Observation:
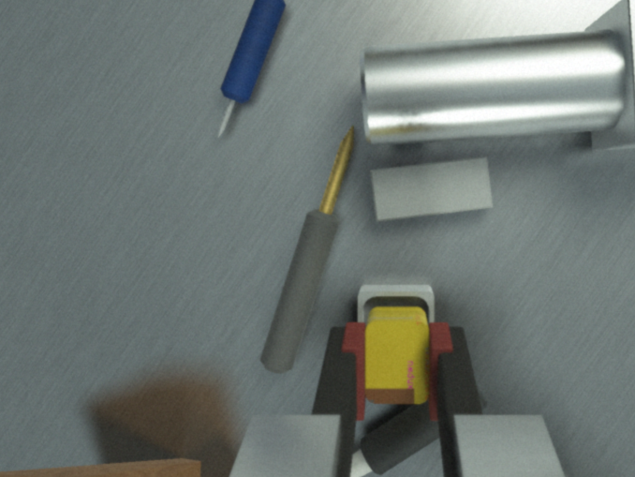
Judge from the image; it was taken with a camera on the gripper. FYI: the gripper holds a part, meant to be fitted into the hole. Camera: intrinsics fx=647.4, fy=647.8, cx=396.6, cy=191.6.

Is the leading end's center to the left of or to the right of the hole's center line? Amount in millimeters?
0.4 mm right
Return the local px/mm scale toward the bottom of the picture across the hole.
3.1
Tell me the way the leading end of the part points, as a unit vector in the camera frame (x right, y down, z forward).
[0.00, -0.02, 1.00]
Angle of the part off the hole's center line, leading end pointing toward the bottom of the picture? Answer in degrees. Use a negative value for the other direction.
-0.5
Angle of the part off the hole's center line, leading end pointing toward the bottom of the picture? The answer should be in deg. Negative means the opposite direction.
-0.5
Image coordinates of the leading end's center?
(397, 344)
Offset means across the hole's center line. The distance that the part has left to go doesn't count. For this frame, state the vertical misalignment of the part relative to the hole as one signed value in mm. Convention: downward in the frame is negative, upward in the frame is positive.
-1.8 mm
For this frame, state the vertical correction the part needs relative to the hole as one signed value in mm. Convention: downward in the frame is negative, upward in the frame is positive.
+1.8 mm
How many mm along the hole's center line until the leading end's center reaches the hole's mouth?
Unclear from nearly end-on: probably 0 to 8 mm. A side view would settle it.
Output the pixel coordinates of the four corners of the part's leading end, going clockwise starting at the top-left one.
(368, 306), (425, 306), (425, 381), (368, 381)
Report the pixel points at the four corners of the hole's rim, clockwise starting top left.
(362, 296), (429, 296), (429, 380), (362, 380)
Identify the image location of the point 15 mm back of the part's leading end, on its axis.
(397, 357)
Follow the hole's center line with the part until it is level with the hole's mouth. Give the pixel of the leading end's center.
(397, 344)
